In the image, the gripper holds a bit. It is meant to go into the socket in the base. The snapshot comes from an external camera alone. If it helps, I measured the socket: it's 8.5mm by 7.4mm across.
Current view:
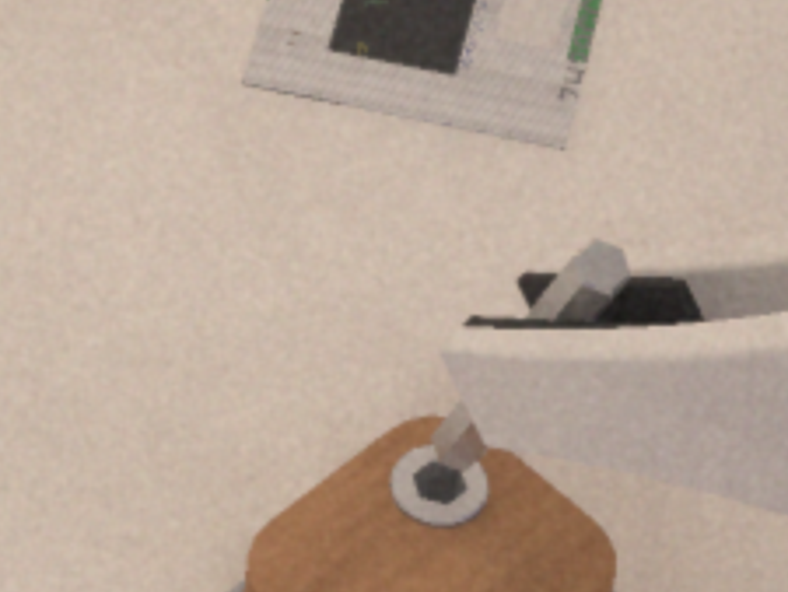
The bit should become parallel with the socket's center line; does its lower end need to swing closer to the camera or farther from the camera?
closer
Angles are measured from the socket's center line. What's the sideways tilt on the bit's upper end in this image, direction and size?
Right, 11.9°
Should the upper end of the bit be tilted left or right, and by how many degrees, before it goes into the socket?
Left, 11.9 degrees
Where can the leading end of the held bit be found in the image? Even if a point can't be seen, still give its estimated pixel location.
(456, 447)
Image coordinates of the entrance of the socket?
(439, 482)
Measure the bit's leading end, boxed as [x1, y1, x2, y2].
[434, 425, 478, 468]
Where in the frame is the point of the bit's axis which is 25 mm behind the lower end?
(503, 389)
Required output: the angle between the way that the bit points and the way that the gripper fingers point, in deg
31.8
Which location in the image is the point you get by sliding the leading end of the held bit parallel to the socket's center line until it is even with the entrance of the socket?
(450, 483)
